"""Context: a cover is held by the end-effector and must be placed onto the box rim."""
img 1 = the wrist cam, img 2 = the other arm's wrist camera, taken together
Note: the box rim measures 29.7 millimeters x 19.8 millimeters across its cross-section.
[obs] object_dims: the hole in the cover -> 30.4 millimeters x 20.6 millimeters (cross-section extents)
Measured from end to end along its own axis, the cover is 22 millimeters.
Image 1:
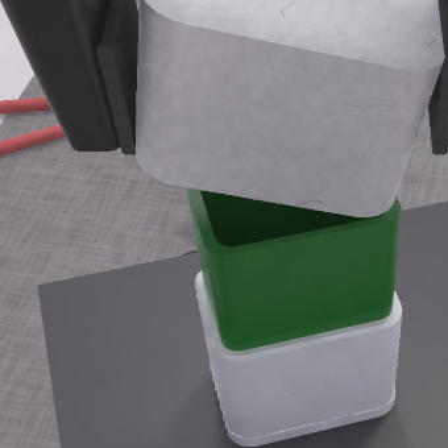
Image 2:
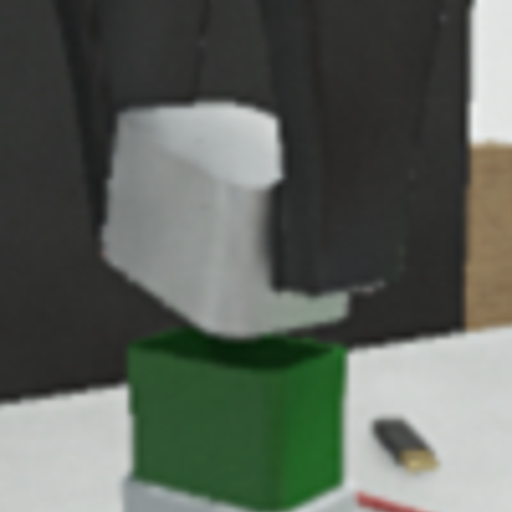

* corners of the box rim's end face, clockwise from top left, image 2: (119, 345), (201, 321), (355, 349), (278, 378)
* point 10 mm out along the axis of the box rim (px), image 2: (236, 282)
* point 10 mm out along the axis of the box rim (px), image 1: (288, 135)
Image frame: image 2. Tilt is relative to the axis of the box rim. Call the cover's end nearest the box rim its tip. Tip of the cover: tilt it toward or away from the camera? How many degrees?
Toward, 10°
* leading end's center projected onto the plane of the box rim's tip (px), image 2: (222, 345)
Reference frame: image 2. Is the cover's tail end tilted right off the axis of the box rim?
yes
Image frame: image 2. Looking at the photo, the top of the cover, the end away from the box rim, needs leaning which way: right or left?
left
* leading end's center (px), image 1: (270, 140)
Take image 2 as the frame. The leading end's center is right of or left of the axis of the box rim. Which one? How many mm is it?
left, 2.2 mm
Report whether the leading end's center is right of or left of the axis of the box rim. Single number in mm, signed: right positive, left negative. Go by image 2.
-2.2
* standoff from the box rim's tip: 9.8 mm
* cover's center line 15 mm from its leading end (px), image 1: (288, 39)
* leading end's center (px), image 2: (221, 282)
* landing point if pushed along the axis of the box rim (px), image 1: (274, 197)
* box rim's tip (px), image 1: (291, 193)
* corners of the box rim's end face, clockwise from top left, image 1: (181, 170), (365, 135), (406, 217), (208, 258)
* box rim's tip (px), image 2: (236, 347)
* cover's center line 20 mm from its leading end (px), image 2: (239, 155)
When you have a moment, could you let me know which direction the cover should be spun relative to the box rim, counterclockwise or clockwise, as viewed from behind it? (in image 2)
Counterclockwise
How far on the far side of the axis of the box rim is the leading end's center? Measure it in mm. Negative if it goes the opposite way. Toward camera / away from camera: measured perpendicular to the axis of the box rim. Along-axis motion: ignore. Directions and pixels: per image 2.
1.5
